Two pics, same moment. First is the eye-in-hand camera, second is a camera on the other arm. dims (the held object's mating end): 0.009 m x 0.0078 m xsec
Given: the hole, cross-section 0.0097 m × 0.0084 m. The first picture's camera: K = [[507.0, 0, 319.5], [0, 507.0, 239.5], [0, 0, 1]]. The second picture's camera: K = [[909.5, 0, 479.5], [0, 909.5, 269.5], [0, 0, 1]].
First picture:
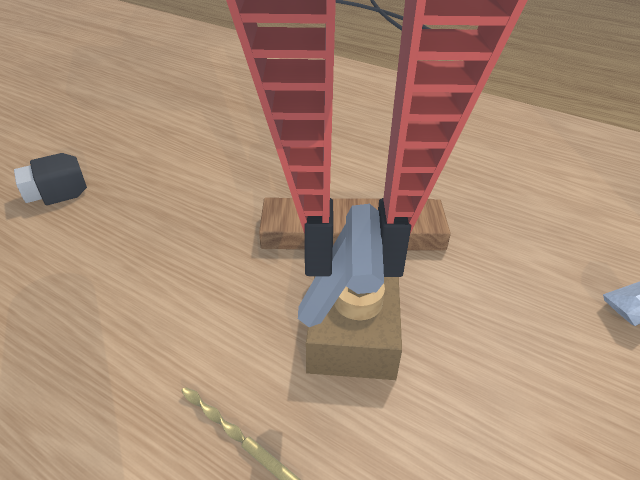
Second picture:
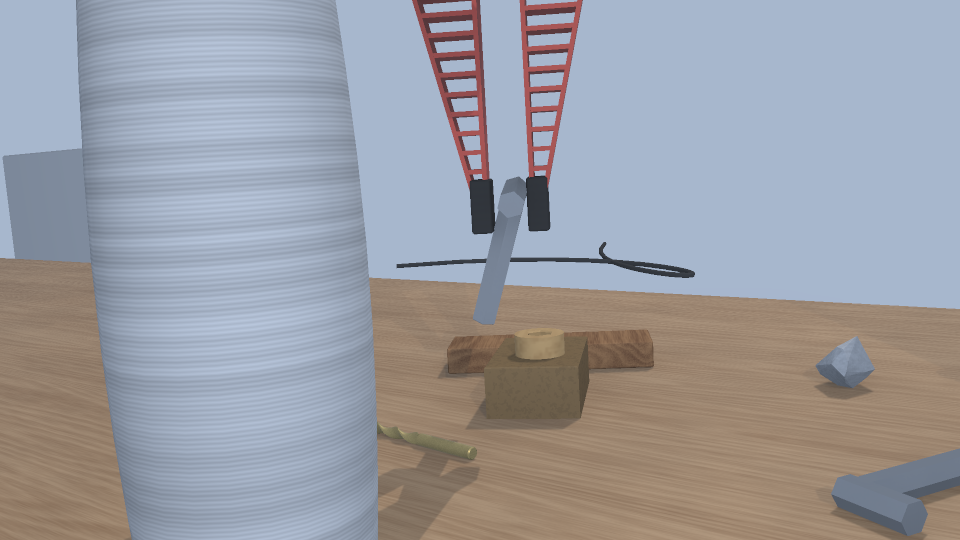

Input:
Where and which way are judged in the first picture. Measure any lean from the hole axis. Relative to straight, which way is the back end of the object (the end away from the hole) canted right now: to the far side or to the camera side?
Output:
Camera side

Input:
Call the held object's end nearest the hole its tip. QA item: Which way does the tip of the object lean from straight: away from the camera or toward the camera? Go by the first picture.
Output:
The tip leans 10° away from the camera.

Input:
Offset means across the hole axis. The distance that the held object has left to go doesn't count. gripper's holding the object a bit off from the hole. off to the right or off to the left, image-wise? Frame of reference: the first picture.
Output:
to the left

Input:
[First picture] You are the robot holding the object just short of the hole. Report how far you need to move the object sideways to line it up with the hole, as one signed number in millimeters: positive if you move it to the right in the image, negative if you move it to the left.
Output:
+17 mm

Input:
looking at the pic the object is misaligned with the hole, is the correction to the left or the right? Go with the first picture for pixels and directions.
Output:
to the right

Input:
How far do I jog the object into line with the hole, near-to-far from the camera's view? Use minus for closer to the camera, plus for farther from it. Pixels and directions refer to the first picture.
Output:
+23 mm

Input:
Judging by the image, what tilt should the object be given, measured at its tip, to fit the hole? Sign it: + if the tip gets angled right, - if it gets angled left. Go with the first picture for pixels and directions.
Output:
18°

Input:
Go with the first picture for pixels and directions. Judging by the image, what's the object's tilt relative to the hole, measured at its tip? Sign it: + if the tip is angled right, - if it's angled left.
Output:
-18°
